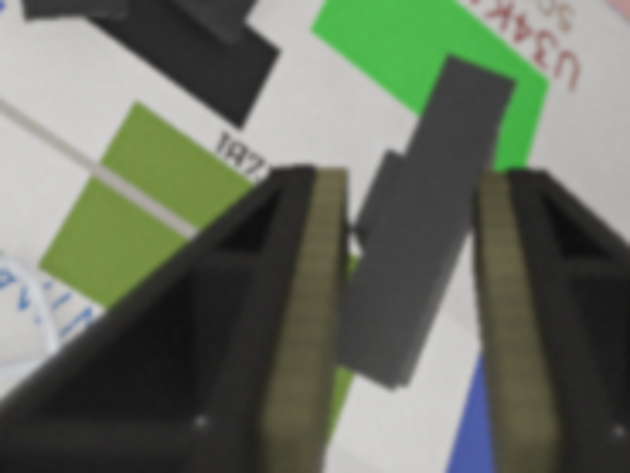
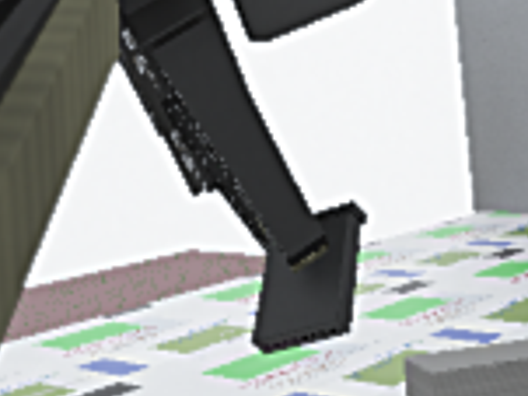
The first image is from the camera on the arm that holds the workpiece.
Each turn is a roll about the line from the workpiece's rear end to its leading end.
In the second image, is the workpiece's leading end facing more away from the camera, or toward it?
Toward
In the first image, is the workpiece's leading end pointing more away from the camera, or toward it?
Away
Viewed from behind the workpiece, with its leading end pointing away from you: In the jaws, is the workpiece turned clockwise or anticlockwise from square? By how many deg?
Clockwise, 23 deg
